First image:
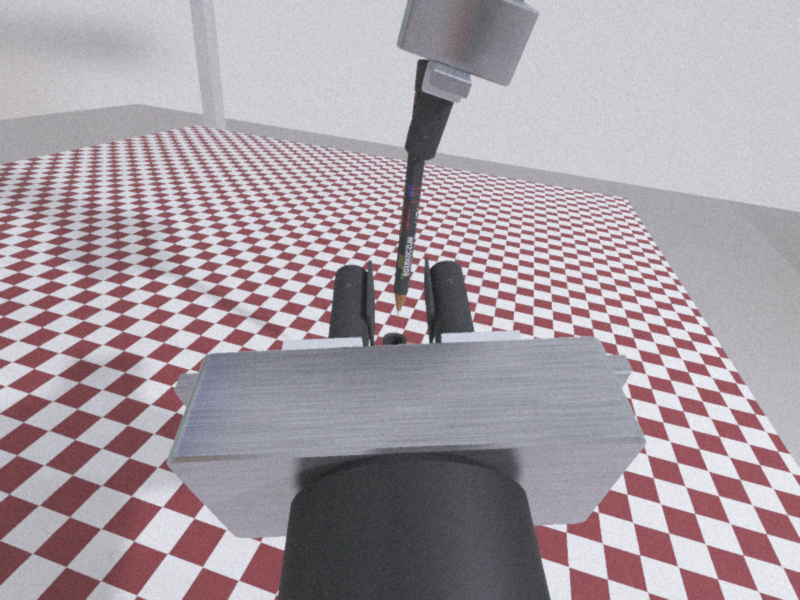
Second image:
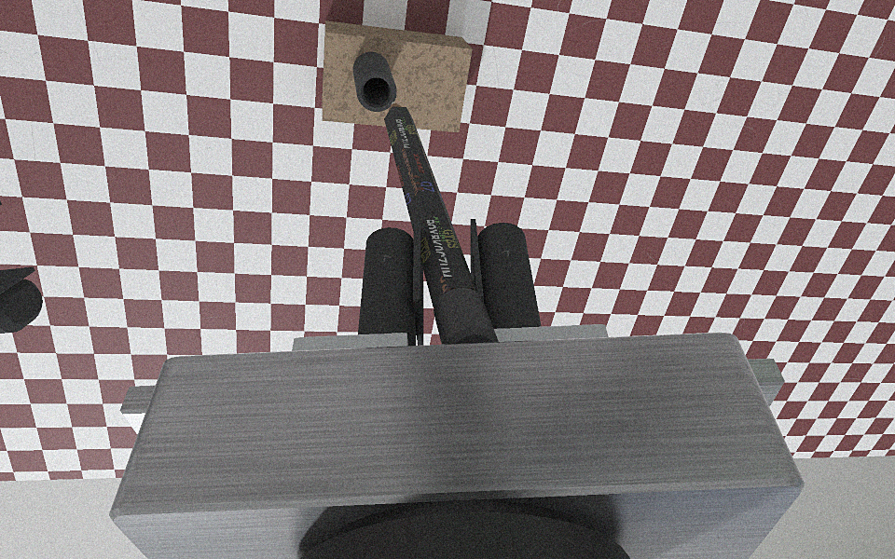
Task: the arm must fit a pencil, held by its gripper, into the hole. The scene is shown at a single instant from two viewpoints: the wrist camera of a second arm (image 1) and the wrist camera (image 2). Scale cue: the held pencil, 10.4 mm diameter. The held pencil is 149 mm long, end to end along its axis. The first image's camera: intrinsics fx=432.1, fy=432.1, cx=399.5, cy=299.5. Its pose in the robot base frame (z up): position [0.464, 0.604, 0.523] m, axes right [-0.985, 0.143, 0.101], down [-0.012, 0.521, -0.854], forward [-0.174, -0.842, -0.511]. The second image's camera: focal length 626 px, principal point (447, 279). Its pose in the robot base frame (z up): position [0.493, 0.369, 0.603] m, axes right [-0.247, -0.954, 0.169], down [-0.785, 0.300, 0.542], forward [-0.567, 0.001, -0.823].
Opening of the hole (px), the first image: (394, 339)
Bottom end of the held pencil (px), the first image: (398, 315)
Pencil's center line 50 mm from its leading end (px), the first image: (406, 246)
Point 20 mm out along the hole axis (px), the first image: (397, 314)
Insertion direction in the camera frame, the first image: [-0.10, 0.85, 0.51]
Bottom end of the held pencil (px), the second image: (393, 103)
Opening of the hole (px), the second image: (376, 92)
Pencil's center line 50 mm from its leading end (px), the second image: (409, 152)
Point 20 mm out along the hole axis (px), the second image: (380, 107)
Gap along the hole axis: 15.6 mm
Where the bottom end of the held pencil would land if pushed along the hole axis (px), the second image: (389, 91)
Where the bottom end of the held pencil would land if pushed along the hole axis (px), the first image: (395, 334)
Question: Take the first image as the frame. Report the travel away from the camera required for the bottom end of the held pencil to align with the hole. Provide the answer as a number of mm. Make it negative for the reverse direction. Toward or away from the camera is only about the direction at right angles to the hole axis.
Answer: -5.2
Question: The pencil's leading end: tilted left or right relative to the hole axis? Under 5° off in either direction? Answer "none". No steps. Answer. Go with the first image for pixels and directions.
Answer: none
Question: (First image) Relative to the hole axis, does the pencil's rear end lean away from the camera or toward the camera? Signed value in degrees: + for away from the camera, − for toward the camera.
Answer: 0
